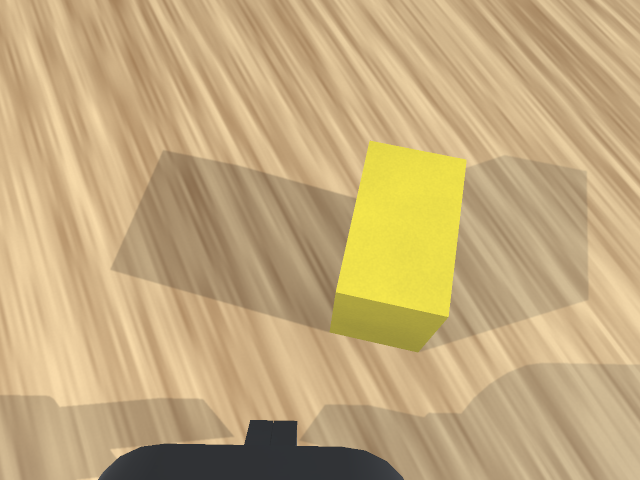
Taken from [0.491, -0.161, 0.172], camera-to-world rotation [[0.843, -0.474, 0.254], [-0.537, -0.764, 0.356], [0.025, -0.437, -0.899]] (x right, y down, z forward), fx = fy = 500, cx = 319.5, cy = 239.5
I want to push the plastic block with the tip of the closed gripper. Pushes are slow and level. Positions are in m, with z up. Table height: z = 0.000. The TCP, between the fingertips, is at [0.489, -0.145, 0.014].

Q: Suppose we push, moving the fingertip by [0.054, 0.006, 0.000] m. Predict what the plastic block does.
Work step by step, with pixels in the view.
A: The push goes from [273, 436] to [407, 325].
In the view, it goes mostly right.
The center of mass is at [394, 250]. Projected to the push's height, it's at [391, 258].
The push's line passes below the center of mass.
Pushing right, below the center of mass, turns it counterclockwise.
Answer: It slides, and turns counterclockwise by about 15° (seen from above).
